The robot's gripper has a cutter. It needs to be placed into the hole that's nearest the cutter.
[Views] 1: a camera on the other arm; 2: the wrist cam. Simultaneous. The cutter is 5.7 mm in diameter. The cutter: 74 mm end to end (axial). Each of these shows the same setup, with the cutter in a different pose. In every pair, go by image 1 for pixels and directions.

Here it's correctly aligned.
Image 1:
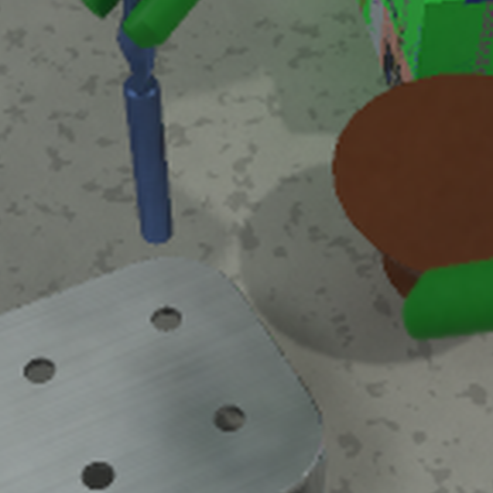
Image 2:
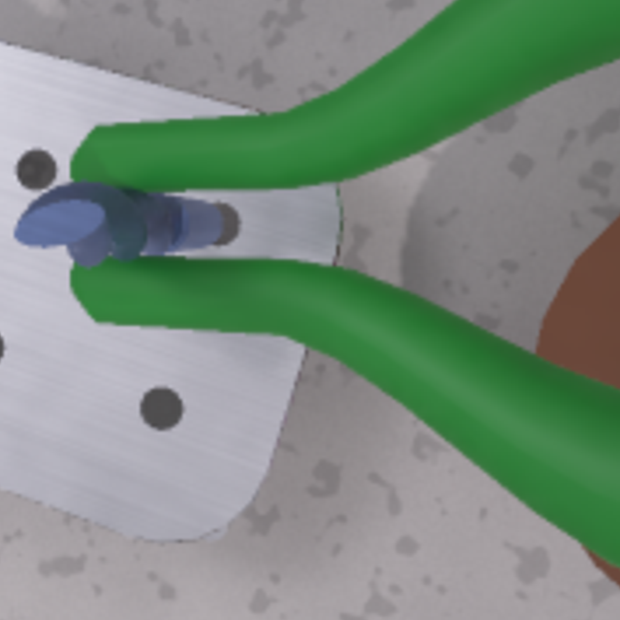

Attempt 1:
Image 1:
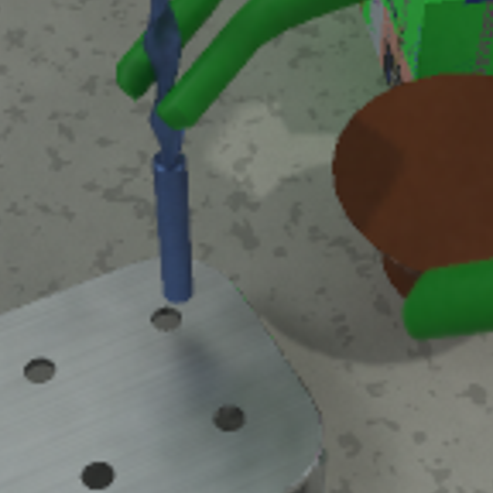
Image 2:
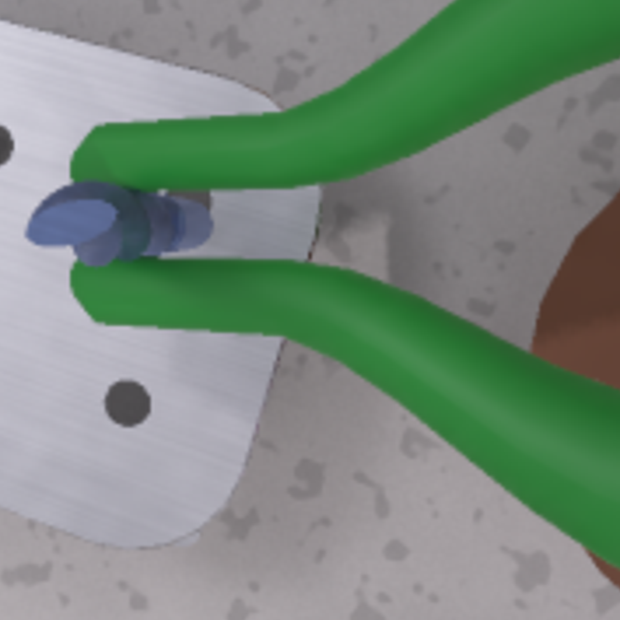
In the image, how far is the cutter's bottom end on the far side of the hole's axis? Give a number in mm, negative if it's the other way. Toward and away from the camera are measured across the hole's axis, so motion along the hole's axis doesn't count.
-1.5

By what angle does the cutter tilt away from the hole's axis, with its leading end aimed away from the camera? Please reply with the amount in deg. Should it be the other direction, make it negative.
-0.9
